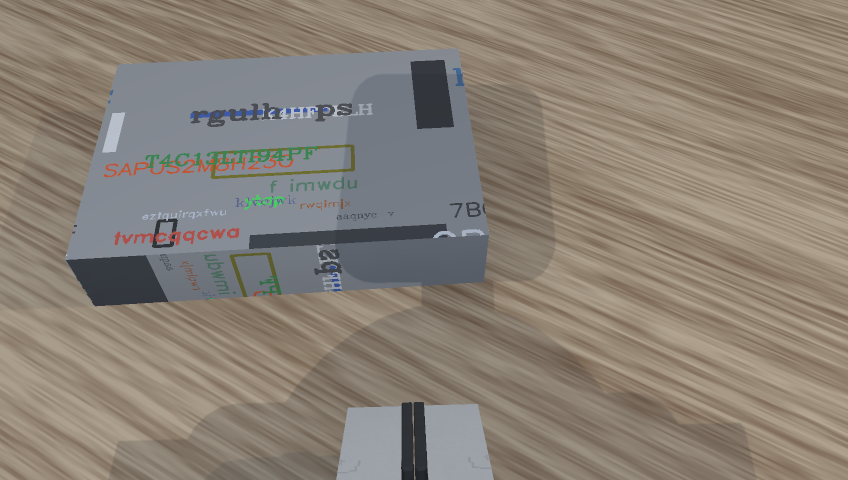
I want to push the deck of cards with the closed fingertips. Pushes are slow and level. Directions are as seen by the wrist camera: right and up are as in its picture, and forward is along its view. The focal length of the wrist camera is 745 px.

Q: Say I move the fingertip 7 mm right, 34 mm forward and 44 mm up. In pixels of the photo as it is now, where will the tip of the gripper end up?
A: [448, 186]

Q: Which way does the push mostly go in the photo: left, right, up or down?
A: up

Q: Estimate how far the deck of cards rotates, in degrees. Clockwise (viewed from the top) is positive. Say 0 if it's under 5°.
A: -20

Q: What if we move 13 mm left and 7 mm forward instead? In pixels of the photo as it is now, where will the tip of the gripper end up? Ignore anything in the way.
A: [339, 423]

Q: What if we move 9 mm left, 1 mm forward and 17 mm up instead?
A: [363, 333]
